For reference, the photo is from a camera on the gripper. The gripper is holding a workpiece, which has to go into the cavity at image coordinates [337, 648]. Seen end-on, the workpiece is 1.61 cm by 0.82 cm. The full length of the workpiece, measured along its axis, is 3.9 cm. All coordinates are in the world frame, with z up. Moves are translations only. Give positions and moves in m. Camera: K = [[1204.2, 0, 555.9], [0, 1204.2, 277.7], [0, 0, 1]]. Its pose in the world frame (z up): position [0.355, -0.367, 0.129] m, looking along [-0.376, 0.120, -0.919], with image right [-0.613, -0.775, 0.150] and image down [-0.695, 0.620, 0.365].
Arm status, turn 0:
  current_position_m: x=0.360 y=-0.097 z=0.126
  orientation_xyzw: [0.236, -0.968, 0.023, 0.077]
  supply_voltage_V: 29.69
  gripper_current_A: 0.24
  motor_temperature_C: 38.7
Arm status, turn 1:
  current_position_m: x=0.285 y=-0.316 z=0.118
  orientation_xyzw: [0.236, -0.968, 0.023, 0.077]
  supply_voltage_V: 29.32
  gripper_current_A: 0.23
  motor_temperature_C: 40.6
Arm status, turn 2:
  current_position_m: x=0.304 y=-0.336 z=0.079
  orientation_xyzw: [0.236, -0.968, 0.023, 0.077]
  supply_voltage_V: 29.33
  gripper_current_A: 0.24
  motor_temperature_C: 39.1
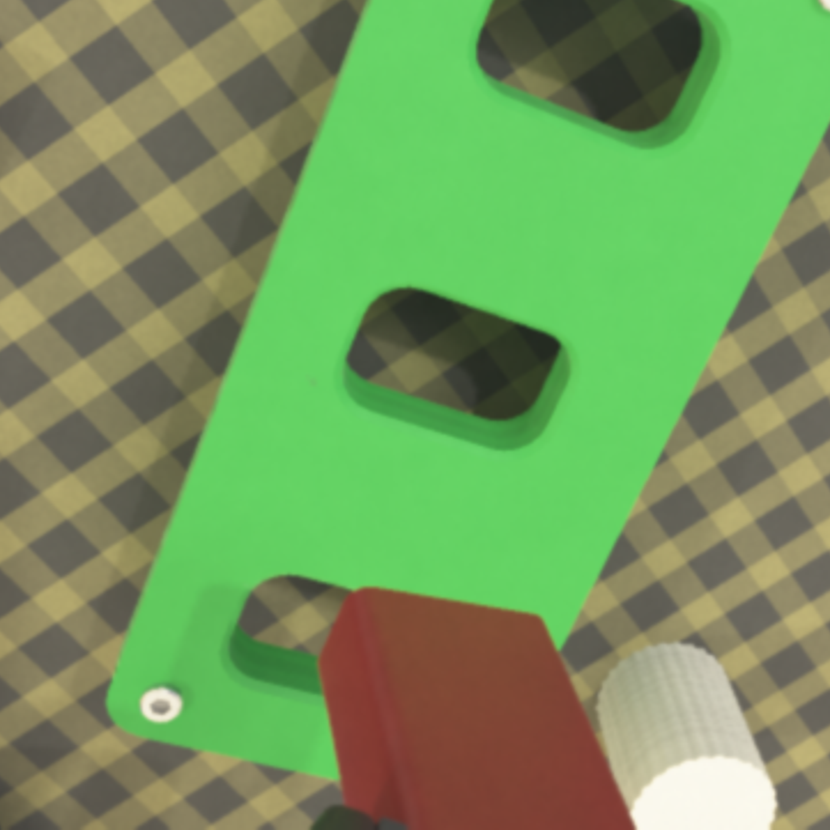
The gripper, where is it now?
x=0.304 y=-0.336 z=0.079

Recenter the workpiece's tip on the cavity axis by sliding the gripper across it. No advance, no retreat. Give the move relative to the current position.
x=-0.016 y=0.024 z=0.000

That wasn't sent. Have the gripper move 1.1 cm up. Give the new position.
x=0.304 y=-0.336 z=0.090
